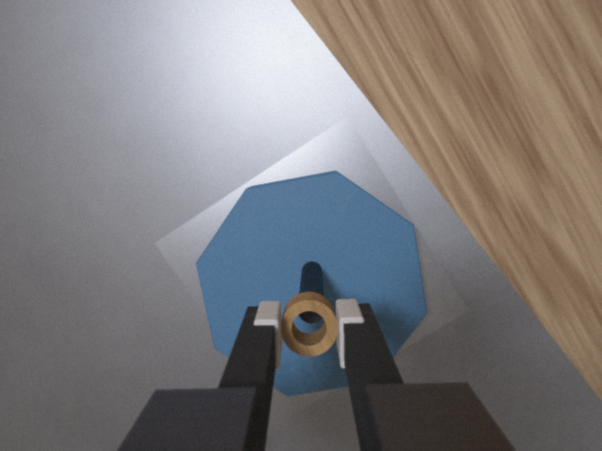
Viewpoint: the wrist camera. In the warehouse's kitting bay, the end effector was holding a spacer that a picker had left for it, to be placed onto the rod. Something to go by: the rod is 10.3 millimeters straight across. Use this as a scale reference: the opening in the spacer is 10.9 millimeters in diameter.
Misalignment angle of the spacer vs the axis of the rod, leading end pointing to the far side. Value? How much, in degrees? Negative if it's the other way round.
+6
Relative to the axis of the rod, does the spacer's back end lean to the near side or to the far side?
Near side
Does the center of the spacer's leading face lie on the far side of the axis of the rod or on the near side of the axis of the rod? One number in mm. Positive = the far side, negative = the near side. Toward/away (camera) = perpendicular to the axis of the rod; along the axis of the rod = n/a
-1.6
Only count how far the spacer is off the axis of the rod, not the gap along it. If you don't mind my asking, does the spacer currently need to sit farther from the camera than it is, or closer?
farther
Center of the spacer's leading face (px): (308, 317)
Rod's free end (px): (311, 310)
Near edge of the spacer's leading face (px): (309, 291)
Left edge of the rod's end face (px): (297, 309)
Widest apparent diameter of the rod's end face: 28 px
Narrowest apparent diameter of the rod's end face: 27 px
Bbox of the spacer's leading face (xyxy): [283, 291, 334, 342]
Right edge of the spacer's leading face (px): (334, 318)
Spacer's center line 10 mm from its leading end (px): (308, 324)
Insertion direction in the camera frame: [0.03, -0.14, 0.99]
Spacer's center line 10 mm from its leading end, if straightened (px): (308, 327)
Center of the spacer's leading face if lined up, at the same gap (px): (311, 322)
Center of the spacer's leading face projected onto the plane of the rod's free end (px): (309, 305)
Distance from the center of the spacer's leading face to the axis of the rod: 1.8 mm
